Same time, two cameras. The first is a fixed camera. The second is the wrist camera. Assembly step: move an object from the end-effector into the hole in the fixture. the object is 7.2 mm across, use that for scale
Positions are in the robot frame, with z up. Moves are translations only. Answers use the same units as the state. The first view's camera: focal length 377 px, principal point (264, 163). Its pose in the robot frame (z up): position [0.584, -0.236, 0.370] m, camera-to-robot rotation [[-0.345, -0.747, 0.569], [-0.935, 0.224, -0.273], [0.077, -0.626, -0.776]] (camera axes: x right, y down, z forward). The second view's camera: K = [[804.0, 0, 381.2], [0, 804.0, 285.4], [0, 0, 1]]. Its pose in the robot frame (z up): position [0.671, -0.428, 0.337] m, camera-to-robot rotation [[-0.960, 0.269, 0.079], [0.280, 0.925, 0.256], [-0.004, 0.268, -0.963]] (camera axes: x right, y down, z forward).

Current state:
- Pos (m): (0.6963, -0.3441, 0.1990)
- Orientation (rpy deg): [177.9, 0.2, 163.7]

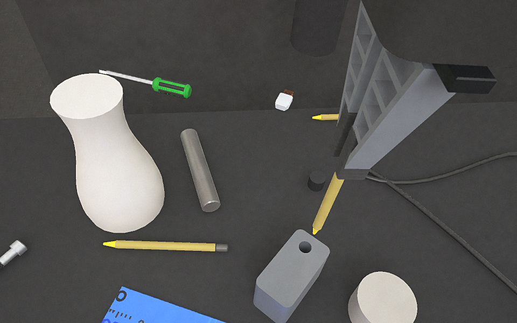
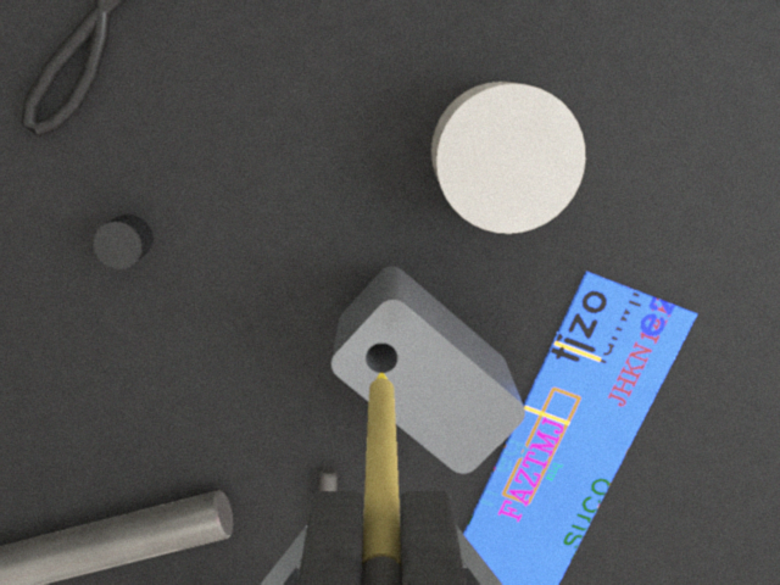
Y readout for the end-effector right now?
-0.3441
